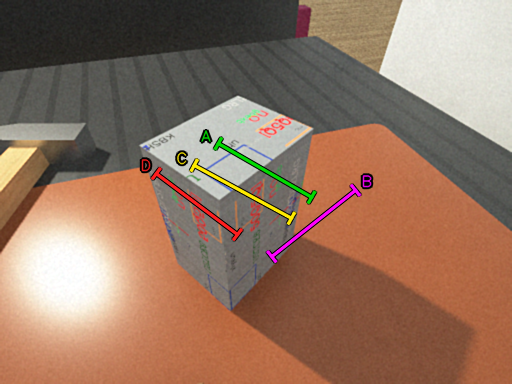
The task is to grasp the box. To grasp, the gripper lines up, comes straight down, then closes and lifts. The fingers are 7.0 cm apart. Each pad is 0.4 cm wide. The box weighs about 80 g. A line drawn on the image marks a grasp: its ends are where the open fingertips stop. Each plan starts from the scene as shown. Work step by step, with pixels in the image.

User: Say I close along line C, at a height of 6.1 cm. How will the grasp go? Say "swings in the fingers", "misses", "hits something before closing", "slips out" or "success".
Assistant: Open fingertips: (194, 165) and (291, 218)
Way in: clear.
The fingers overlap it by 3.8 cm from their tips.
Width at the pads: 5.1 cm
Once gripped, the pads press on it about 5° from head-on.
Weight: about 80 g
Center of mass: (234, 207), 0.5 cm horizontally from the middle of where it's gripped
The pads can hold that.
Answer: success

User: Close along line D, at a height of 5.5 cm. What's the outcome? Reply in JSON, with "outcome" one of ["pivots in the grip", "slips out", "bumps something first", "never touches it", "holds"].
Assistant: Open fingertips: (156, 173) and (237, 234)
Way in: a finger hits the box at (238, 169).
Answer: {"outcome": "bumps something first"}

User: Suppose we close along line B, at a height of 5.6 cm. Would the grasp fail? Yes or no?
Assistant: Open fingertips: (271, 256) and (355, 190)
Way in: clear.
Between the pads: nothing. They close 1.2 cm to the side of it.
Answer: Yes
